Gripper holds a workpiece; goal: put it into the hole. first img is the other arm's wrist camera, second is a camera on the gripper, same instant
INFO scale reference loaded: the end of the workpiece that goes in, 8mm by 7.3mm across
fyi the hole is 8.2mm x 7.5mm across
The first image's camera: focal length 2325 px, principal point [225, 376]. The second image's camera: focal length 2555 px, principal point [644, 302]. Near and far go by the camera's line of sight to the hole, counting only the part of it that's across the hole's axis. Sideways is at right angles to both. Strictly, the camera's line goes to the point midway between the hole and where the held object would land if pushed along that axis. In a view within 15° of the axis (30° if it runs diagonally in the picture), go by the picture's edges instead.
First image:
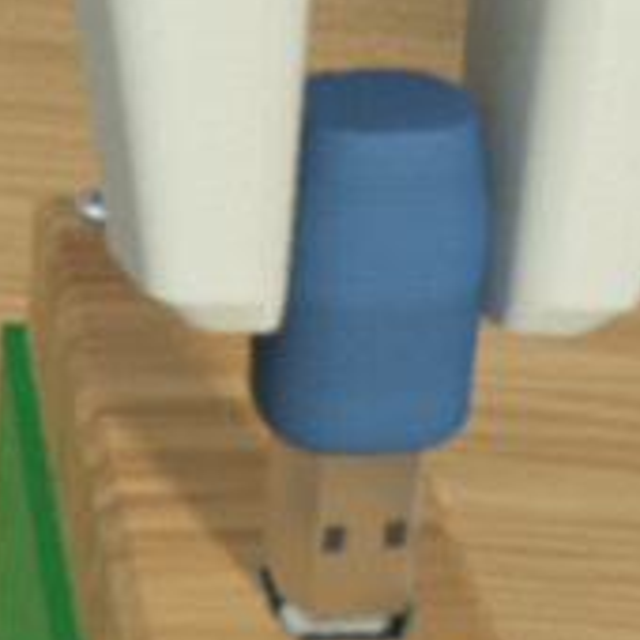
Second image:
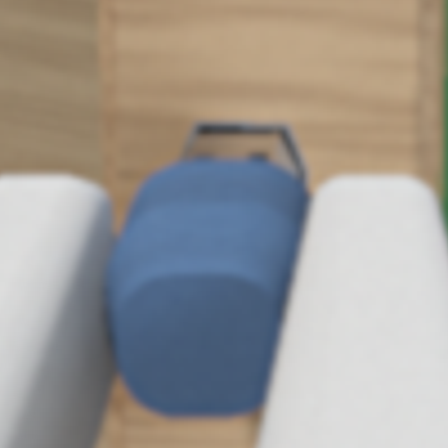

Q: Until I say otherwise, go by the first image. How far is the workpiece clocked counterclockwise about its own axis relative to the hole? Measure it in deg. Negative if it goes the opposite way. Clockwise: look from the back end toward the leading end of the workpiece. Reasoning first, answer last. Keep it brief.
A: Across its leading end, its midline runs from [275, 590] to [407, 579]
Matched to the hole, that would run from [274, 588] to [408, 580]
So it's rolled about 3° counterclockwise
Answer: 3

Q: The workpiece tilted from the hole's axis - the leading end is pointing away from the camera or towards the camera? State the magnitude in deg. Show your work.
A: Leading end at [341, 584]
30 mm back along its center line: [381, 107]
If it were straight, that would be at [408, 107]
The difference has a component of 2.8 px towards the camera
At about 7.12 px/mm, that's 2.8 / 7.12 = 0.4 mm
Its back end leans asin(0.4 / 30) = 1° that way, so its leading end points away from the camera
Answer: Away, 1 degree

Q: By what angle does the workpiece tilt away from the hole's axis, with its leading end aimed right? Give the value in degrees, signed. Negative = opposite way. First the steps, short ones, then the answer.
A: Leading end at [341, 584]
30 mm back along its center line: [381, 107]
If it were straight, that would be at [408, 107]
The difference has a component of 27.2 px left
At about 19.22 px/mm, that's 27.2 / 19.22 = 1.4 mm
Its back end leans asin(1.4 / 30) = 3° that way, so its leading end points right
Answer: 3
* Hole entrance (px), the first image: [339, 603]
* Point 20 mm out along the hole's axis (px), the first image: [381, 300]
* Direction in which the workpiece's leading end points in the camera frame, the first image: [-0.04, 0.87, 0.49]
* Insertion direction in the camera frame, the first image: [-0.09, 0.87, 0.48]
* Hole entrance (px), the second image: [242, 180]
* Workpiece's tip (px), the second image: [240, 185]
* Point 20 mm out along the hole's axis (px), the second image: [202, 277]
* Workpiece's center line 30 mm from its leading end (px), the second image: [201, 344]
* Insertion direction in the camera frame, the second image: [-0.03, -0.34, 0.94]
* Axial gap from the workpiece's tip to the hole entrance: 1.4 mm
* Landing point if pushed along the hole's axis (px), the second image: [242, 179]
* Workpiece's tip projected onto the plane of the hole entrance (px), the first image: [339, 604]

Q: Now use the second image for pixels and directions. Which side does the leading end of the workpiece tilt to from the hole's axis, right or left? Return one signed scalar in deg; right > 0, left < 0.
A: -3

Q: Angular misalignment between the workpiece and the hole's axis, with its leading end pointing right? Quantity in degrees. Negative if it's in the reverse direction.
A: -3
